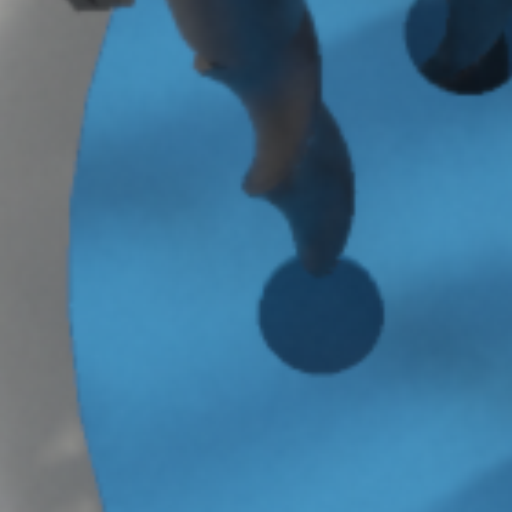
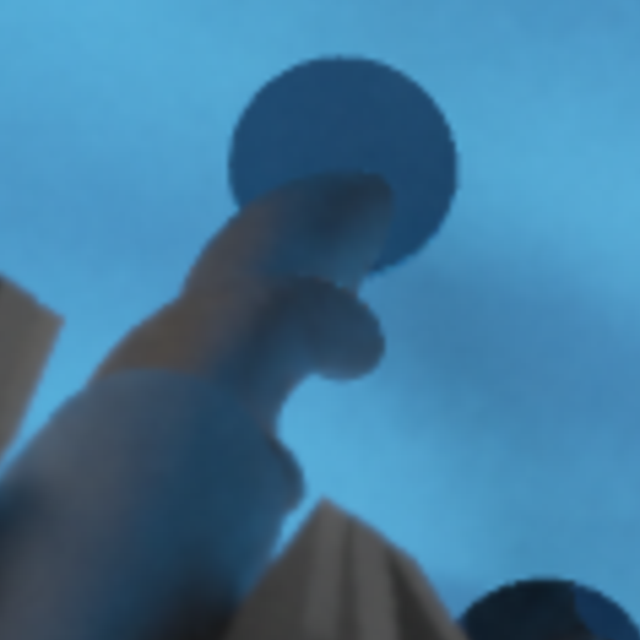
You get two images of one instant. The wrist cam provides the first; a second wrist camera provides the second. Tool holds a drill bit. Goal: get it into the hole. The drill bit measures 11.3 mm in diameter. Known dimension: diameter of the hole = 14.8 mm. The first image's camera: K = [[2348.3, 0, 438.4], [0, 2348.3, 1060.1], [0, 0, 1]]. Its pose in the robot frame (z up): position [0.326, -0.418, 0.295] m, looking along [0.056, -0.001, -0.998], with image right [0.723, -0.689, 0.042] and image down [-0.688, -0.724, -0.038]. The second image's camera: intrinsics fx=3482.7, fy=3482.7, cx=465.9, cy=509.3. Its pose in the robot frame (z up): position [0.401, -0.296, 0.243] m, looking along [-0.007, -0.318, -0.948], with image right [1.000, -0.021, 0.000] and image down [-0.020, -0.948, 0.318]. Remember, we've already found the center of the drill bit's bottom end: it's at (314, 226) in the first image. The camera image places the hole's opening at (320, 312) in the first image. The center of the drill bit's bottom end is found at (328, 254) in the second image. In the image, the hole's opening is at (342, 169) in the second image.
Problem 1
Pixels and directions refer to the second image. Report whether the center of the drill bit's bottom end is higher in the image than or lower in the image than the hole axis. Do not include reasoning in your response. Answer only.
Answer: Higher
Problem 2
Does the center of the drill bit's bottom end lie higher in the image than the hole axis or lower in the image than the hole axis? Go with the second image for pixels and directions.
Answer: Higher
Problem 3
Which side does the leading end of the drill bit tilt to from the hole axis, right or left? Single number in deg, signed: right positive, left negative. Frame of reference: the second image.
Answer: 5.9
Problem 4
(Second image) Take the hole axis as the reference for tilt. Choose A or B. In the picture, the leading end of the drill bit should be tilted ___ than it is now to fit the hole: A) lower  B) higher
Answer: B
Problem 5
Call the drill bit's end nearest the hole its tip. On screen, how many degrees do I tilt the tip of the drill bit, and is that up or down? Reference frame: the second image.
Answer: 2.9°, up
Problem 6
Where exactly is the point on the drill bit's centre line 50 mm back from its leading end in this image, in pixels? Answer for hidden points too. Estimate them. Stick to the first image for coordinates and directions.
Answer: (242, 13)
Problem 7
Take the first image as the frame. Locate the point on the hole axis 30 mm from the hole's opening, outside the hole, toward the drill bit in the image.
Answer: (318, 209)
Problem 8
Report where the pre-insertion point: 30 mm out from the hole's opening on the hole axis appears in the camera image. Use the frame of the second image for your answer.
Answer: (324, 291)
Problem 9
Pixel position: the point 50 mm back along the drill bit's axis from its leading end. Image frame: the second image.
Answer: (166, 481)
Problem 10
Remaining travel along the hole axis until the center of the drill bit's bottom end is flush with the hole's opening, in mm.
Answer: 24.3 mm
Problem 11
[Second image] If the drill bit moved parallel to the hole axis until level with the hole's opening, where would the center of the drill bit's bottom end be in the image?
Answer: (342, 160)
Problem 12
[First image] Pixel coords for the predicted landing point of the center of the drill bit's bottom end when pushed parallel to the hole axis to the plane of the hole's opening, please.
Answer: (316, 308)
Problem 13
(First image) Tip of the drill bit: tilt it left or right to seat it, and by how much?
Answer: Left by 6.4°
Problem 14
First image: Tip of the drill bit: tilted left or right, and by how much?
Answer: Right by 6.4°
